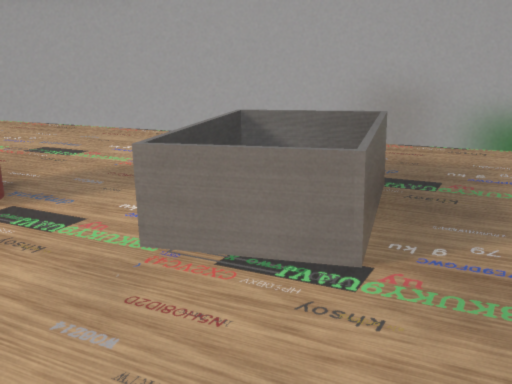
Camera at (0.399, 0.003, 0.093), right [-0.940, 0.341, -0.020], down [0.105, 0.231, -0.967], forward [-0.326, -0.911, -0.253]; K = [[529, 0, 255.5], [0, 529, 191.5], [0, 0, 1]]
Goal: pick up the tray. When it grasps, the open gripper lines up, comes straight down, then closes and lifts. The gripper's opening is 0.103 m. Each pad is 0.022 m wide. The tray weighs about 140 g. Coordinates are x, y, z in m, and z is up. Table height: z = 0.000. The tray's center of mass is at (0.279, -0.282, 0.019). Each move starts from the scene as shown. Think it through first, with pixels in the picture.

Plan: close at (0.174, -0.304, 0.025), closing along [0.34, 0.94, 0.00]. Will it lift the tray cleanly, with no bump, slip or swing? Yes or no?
Open fingertips: (433, 165) and (391, 138)
Their height above the table: 0.025 m
Way in: clear.
Between the pads: nothing. They close 0.005 m to the side of it.
Answer: No

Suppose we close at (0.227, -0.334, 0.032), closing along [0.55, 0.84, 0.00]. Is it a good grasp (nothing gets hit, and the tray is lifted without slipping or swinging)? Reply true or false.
Open fingertips: (312, 152) and (329, 129)
Their height above the table: 0.032 m
Way in: clear.
The fingers overlap it by 0.020 m from their tips.
Width at the pads: 0.005 m
Once gripped, the pads press on it head-on.
Weight: about 140 g
Center of mass: (283, 179), 0.078 m horizontally from the middle of where it's gripped
The pads can hold that.
Answer: true

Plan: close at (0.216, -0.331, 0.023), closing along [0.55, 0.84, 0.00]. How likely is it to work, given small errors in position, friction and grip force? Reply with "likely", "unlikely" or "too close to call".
Open fingertips: (330, 166) and (342, 140)
Their height above the table: 0.023 m
Way in: clear.
The fingers overlap it by 0.030 m from their tips.
Width at the pads: 0.004 m
Once gripped, the pads press on it head-on.
Weight: about 140 g
Center of mass: (283, 179), 0.080 m horizontally from the middle of where it's gripped
The pads can hold that.
Answer: likely
